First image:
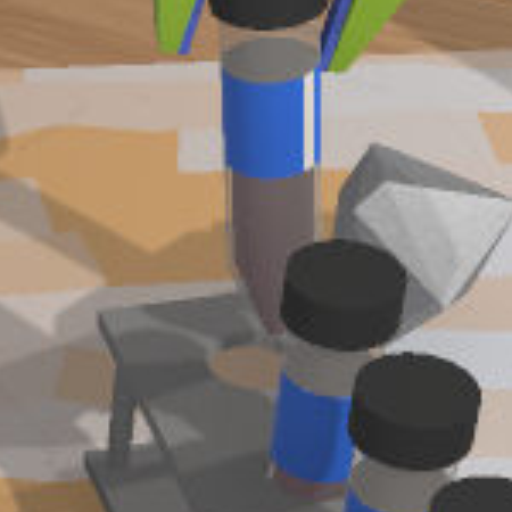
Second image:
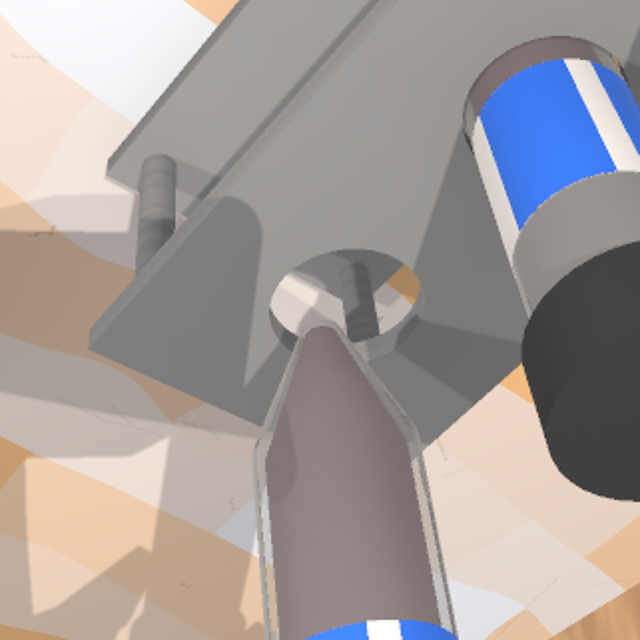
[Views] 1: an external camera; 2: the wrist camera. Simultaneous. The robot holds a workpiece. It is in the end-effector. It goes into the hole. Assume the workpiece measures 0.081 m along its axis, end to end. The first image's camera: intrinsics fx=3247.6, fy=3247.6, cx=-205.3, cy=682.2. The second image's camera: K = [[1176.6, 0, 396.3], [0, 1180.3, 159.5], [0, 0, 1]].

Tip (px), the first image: [275, 332]

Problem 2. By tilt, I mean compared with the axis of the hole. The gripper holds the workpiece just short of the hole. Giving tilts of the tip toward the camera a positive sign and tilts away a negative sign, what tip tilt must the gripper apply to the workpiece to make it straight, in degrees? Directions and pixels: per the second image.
-8.1°

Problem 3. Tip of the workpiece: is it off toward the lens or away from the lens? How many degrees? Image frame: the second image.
Toward the lens, 8.1°
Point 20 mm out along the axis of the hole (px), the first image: [266, 276]
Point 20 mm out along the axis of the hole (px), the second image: [366, 433]
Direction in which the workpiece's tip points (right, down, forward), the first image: [0.11, 0.78, 0.61]

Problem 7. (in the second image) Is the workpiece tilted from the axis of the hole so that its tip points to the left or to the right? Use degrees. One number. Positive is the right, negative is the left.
-0.5

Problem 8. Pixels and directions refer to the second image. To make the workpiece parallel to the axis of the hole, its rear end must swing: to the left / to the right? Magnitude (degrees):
Left, 0.5°
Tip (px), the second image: [320, 331]
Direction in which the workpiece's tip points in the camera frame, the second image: [-0.15, -0.69, 0.71]
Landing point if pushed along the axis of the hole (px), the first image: [272, 354]

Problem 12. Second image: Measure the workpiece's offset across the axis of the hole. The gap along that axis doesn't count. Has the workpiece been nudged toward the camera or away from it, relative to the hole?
Toward it

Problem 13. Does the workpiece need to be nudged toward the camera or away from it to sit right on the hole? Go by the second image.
Away from it
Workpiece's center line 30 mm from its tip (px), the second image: [351, 567]
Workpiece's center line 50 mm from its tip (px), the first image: [271, 107]
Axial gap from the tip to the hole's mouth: 5.3 mm
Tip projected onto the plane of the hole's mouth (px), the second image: [316, 300]
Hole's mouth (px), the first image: [254, 360]
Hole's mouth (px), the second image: [347, 309]

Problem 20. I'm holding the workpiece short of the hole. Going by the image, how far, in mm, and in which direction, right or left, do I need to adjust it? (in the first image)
3.3 mm, left

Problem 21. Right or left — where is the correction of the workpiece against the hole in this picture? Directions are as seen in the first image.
Left
